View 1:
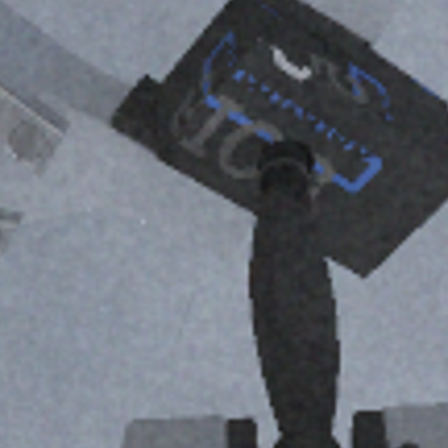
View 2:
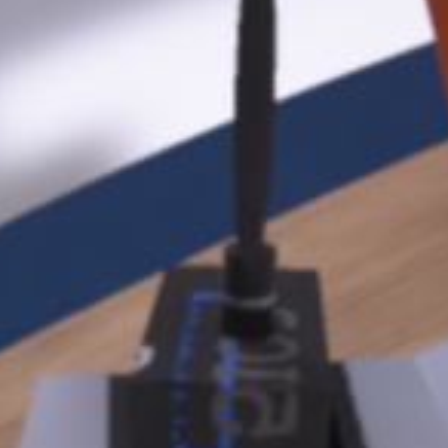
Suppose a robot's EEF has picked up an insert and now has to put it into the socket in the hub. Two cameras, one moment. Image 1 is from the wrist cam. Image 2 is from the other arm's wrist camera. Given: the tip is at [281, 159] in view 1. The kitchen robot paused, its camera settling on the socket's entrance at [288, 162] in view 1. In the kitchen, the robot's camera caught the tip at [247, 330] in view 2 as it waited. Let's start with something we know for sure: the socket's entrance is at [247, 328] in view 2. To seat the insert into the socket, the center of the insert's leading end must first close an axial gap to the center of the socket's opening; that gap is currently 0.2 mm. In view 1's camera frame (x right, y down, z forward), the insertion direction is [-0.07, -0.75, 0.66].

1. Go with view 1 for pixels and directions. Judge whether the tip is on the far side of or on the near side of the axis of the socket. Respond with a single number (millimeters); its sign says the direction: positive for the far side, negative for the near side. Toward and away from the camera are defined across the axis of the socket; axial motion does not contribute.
-0.5
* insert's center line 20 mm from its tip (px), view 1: [292, 282]
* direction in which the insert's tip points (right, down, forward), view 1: [-0.07, -0.75, 0.66]
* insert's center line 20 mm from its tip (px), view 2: [254, 124]
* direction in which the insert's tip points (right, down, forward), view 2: [-0.02, 0.86, 0.50]
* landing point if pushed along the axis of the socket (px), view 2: [247, 332]
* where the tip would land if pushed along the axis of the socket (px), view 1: [281, 158]
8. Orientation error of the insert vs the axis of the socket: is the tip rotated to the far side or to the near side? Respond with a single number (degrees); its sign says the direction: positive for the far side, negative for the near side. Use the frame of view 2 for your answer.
0
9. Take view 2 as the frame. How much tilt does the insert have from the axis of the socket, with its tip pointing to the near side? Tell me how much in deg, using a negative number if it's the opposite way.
0
